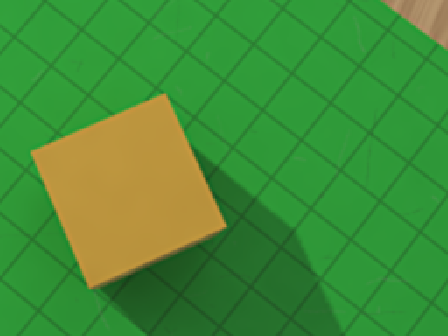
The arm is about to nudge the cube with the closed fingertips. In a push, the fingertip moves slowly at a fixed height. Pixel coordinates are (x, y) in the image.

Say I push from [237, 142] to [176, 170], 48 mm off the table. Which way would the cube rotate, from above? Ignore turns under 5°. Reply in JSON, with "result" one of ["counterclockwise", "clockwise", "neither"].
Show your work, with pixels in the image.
In the image, it goes mostly left.
The center of mass is at [129, 197]. Projected to the push's height, it's at [128, 191].
The push's line passes through the center of mass.
Pushing left, through the center of mass, slides it with almost no turn.
Answer: {"result": "neither"}
